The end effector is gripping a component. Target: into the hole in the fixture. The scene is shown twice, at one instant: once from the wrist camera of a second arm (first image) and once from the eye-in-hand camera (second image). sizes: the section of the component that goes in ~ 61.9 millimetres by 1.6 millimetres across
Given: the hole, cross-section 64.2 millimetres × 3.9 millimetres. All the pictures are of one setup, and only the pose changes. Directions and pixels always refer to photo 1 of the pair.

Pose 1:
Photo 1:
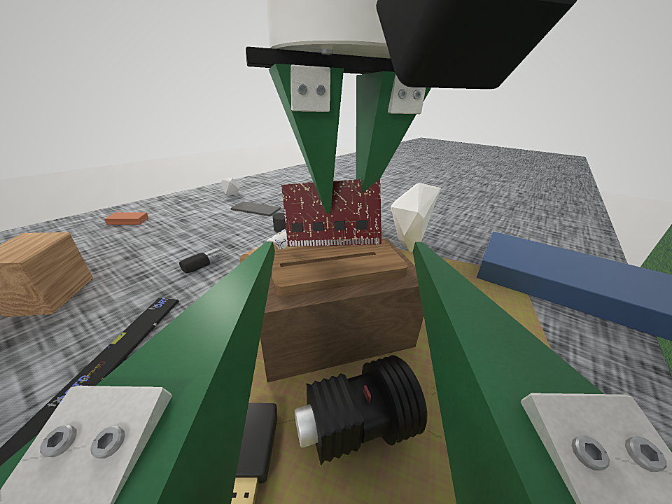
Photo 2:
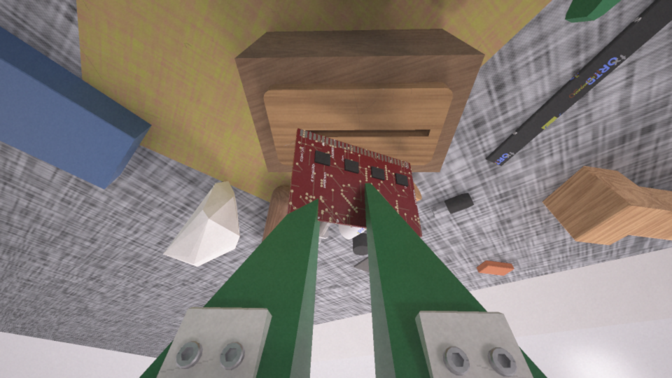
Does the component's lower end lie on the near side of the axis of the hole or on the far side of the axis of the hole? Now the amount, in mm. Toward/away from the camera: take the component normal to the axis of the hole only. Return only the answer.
4.2 mm to the far side
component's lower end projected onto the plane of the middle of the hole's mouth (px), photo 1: (333, 255)
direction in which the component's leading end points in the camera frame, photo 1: [0.06, 0.97, 0.22]
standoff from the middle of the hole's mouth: 7.8 mm

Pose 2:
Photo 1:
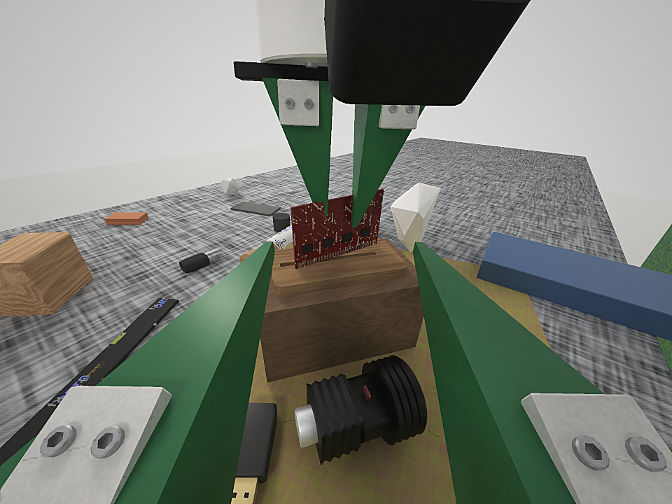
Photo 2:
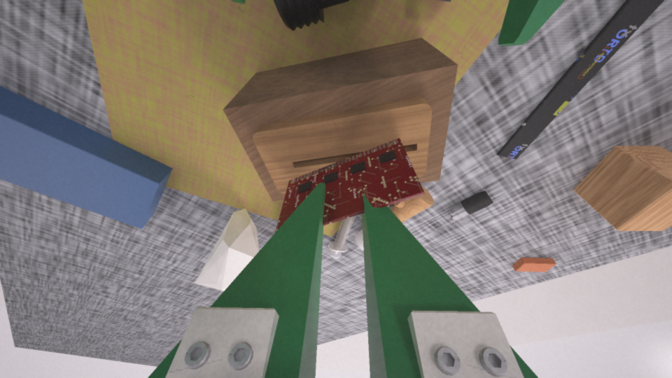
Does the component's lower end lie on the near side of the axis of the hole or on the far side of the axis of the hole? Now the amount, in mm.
3.1 mm to the far side
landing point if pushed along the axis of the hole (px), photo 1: (338, 256)
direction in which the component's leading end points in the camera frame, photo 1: [-0.03, 0.83, 0.56]
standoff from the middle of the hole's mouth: 1.3 mm

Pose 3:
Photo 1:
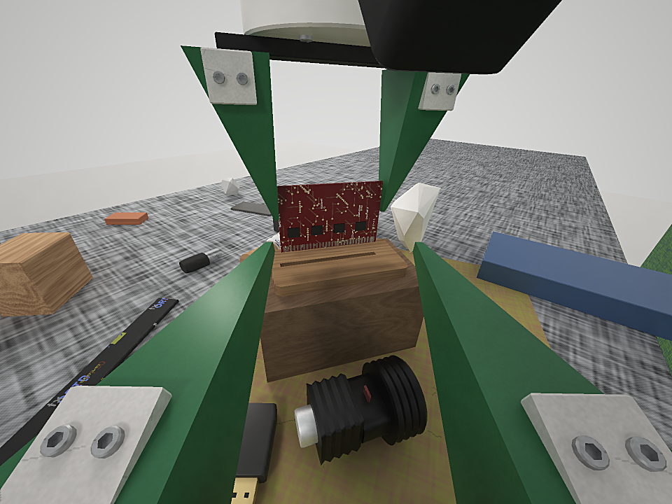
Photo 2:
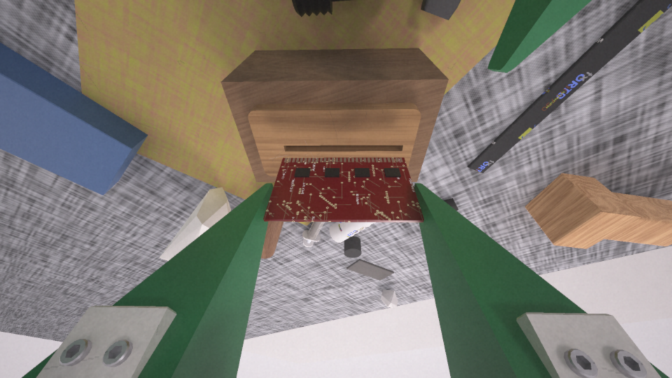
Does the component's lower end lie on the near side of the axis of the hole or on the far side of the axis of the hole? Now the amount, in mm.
0.0 mm
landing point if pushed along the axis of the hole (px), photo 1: (329, 258)
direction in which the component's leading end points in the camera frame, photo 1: [-0.04, 0.86, 0.51]
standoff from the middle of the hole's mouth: 9.3 mm

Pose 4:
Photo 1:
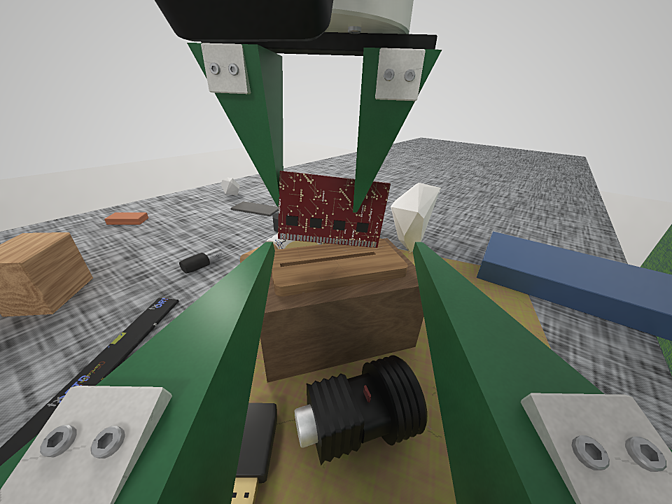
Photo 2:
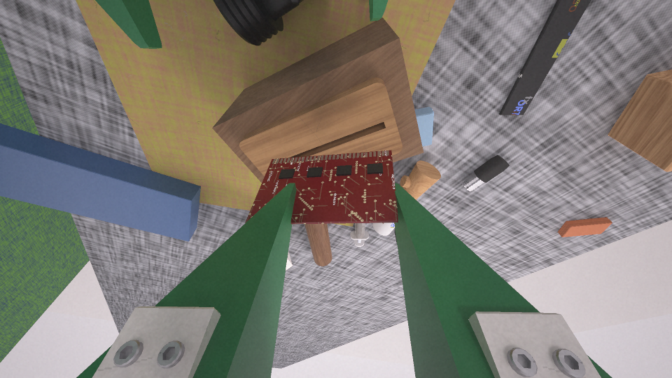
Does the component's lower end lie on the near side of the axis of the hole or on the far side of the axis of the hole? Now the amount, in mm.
2.4 mm to the near side
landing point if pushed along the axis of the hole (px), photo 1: (328, 260)
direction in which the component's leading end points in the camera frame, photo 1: [-0.12, 0.89, 0.43]
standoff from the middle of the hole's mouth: 13.0 mm

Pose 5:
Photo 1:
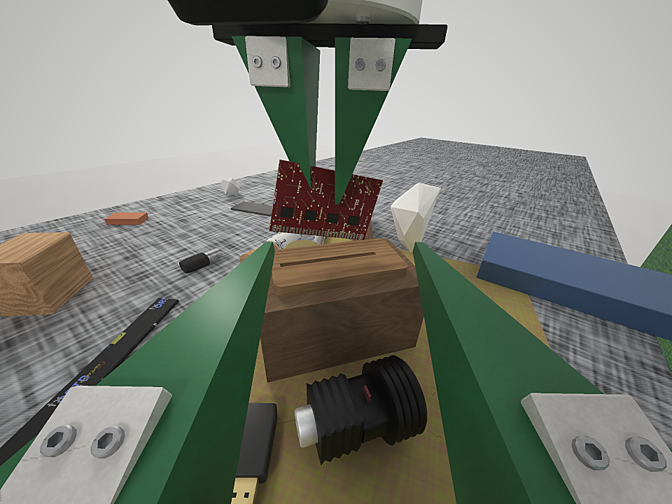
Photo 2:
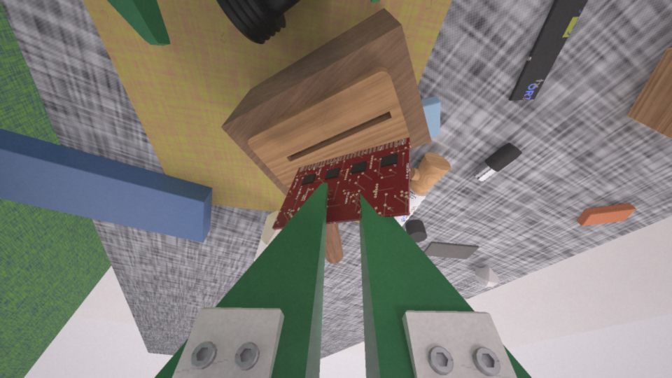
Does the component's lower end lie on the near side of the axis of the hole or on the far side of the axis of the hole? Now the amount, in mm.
0.7 mm to the far side
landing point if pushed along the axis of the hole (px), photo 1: (319, 258)
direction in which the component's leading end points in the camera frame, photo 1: [-0.24, 0.87, 0.43]
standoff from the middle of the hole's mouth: 16.5 mm
